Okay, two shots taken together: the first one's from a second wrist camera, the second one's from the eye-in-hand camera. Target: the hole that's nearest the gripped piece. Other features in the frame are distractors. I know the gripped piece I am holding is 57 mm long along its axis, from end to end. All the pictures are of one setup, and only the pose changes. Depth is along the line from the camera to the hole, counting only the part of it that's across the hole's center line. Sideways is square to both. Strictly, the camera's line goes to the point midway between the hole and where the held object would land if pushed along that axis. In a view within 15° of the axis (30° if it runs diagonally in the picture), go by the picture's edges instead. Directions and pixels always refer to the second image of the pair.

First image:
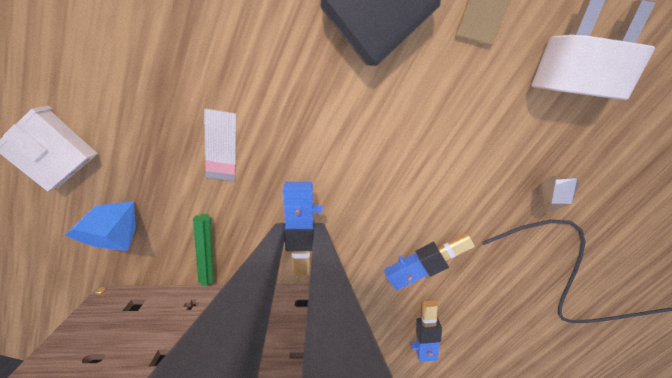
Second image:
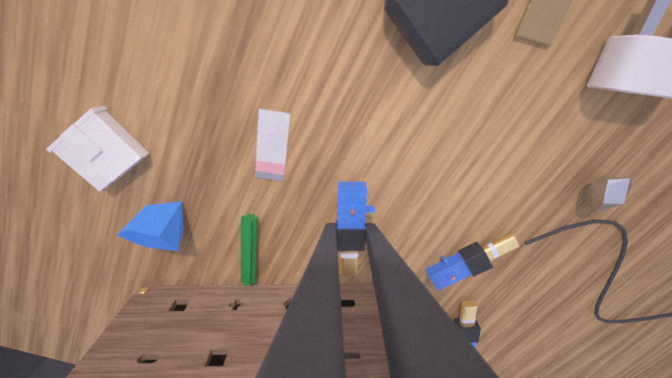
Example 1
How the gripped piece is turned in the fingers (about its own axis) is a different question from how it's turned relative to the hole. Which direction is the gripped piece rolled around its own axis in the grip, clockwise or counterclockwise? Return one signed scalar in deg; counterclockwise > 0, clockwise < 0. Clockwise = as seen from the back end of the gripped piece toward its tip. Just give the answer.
0
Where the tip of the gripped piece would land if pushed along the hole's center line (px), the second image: (347,303)
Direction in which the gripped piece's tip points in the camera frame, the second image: [-0.02, 0.91, 0.42]

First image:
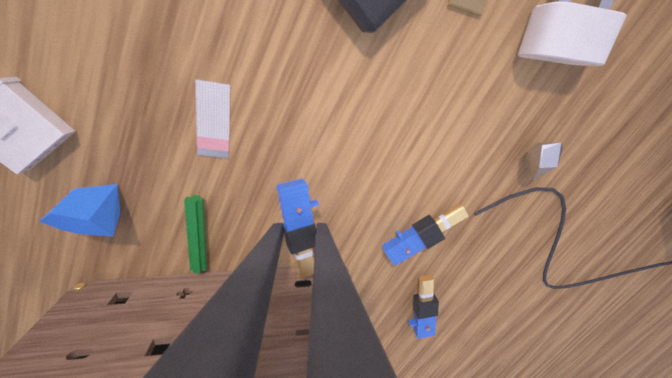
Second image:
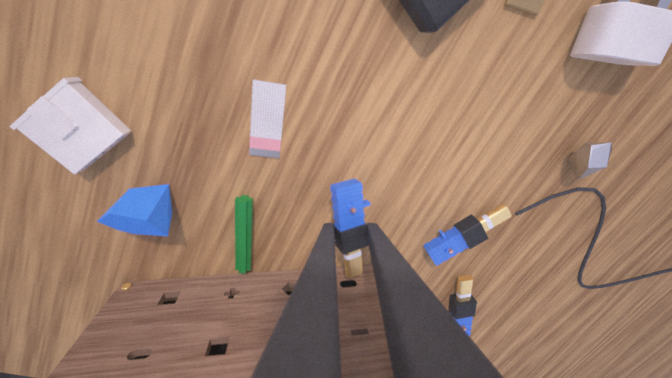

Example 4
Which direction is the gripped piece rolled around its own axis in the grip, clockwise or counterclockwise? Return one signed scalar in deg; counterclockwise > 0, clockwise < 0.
22
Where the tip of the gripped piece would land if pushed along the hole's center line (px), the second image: (353,287)
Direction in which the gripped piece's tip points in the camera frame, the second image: [0.10, 0.91, 0.39]

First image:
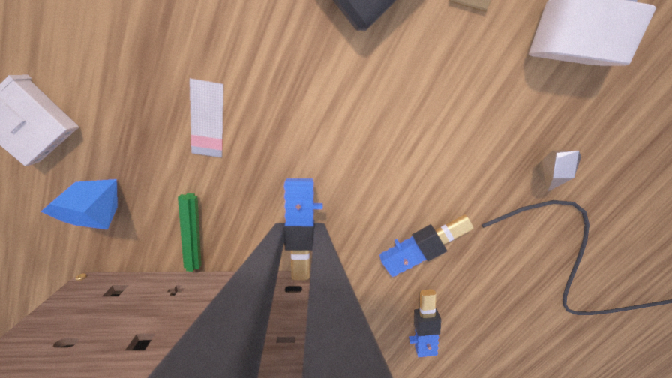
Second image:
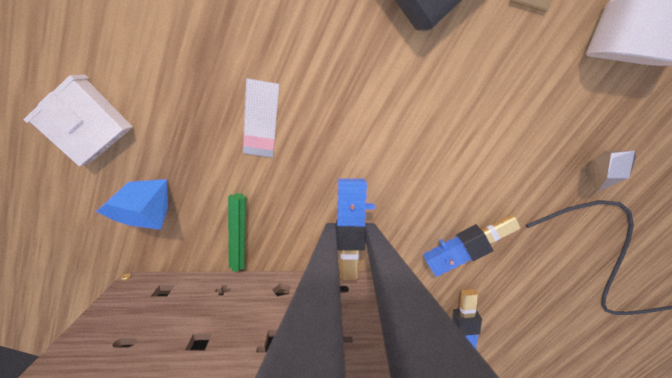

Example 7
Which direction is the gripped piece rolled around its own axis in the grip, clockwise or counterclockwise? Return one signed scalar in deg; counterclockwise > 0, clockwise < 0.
0
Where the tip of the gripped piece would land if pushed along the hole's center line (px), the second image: (348,291)
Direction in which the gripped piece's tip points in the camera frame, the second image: [-0.02, 0.97, 0.25]

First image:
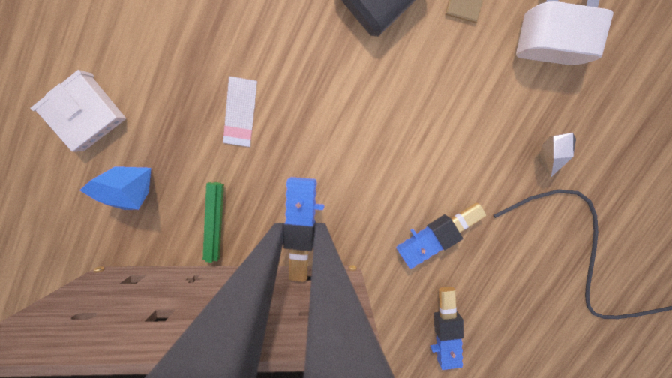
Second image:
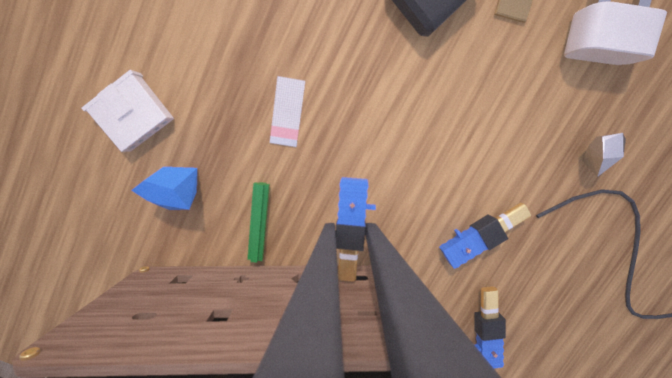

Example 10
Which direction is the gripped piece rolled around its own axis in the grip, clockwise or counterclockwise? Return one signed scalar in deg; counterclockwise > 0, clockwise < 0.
-8
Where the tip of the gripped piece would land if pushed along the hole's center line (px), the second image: (346,283)
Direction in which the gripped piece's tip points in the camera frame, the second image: [-0.06, 0.98, 0.20]

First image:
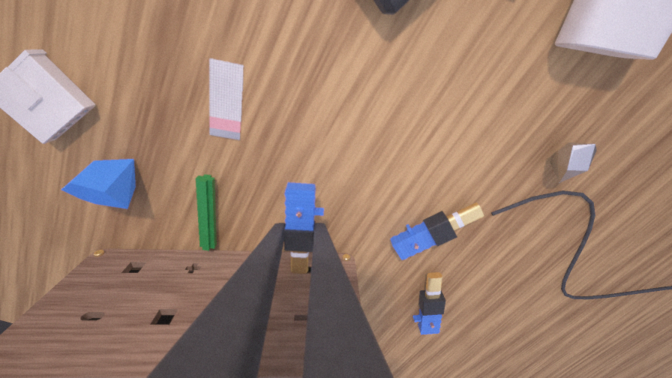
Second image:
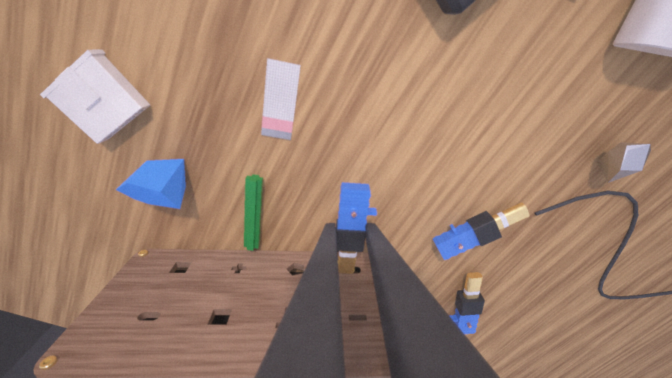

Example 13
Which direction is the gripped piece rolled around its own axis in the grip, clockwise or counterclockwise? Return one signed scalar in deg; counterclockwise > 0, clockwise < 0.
-2
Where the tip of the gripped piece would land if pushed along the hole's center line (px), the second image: (345,274)
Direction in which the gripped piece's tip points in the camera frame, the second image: [-0.07, 0.87, 0.49]

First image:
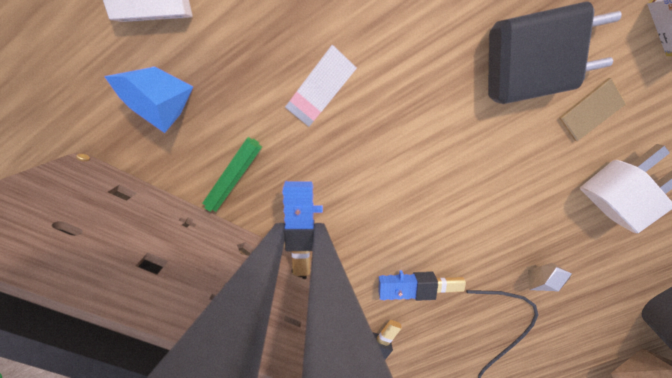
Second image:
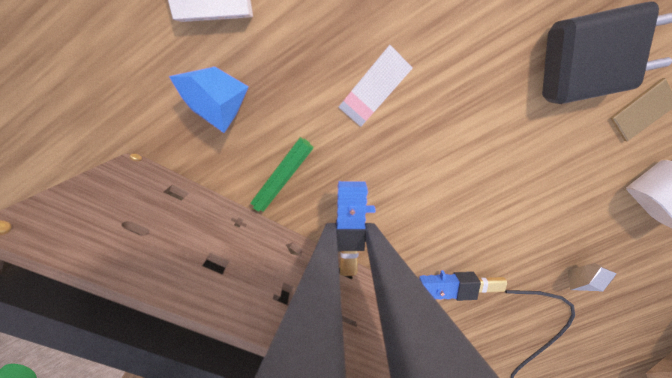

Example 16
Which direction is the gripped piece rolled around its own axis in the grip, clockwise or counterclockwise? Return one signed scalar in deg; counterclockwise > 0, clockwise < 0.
0
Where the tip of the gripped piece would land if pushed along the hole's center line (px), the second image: (346,275)
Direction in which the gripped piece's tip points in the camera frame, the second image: [-0.02, 0.91, 0.42]
